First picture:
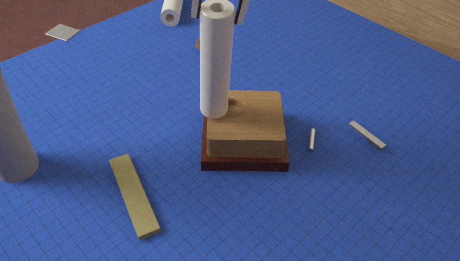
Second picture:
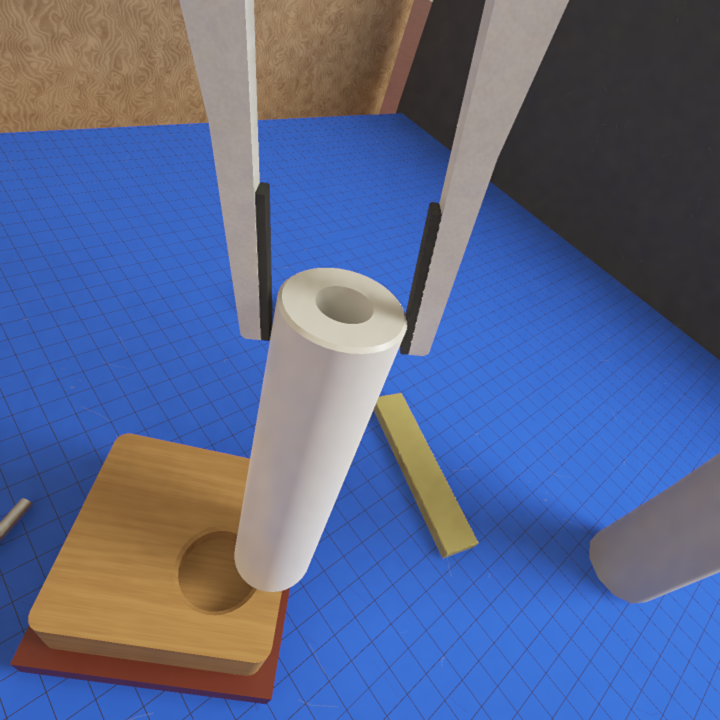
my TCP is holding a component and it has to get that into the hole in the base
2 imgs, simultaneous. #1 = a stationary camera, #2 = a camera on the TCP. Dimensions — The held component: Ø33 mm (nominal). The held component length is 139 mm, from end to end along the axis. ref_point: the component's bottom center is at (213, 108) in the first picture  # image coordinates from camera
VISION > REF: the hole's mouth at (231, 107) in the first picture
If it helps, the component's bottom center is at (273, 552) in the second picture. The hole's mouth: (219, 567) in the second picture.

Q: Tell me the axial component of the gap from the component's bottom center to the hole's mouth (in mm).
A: 5.8

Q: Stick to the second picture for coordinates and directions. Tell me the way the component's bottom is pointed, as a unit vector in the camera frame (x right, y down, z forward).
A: [-0.25, 0.71, 0.66]

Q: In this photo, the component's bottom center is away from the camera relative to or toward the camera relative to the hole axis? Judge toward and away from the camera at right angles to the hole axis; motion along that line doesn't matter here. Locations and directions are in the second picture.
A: Away

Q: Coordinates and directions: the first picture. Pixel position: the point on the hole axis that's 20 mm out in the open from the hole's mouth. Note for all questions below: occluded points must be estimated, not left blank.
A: (231, 95)

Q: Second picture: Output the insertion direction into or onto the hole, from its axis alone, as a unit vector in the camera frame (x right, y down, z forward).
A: [-0.28, 0.64, 0.72]

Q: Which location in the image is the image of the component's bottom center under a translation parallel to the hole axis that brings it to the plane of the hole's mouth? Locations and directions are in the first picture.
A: (213, 111)

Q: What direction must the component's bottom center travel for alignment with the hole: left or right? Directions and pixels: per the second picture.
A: Left

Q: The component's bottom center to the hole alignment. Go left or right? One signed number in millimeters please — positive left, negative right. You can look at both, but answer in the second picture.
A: 20.0

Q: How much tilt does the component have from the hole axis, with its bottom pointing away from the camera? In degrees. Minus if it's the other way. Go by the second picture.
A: -5

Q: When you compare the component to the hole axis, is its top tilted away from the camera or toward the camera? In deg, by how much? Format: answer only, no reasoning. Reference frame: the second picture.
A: 5° away

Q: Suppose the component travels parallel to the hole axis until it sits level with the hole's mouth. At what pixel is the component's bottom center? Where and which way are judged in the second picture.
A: (271, 557)

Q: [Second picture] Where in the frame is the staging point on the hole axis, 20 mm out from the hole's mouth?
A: (223, 551)

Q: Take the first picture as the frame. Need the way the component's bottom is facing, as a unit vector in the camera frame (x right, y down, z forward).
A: [-0.06, 0.63, 0.78]

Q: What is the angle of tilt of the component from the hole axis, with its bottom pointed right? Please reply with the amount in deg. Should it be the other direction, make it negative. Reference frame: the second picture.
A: 3

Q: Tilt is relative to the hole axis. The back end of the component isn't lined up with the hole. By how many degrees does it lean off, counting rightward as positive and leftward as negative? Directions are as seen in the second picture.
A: -3°
